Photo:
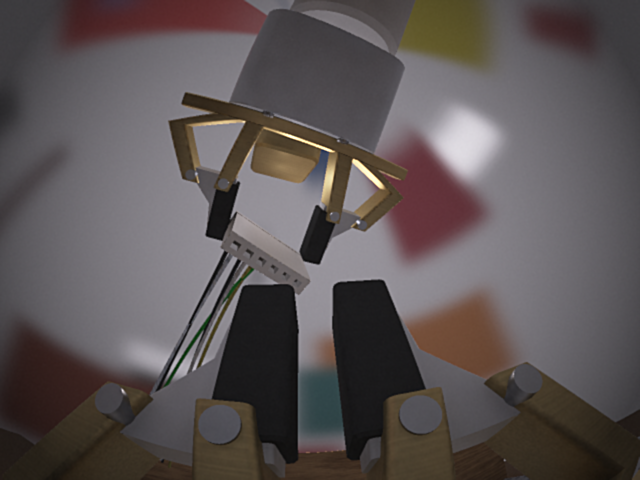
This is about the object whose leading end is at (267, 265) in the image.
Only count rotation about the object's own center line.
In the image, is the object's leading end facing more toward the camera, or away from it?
toward

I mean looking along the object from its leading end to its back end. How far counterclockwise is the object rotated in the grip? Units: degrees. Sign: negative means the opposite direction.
-20

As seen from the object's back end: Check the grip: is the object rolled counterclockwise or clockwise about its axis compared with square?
counterclockwise

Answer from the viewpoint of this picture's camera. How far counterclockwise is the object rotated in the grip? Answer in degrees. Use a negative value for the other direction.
-20

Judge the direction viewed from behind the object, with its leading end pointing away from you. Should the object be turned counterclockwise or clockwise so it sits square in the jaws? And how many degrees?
20° clockwise
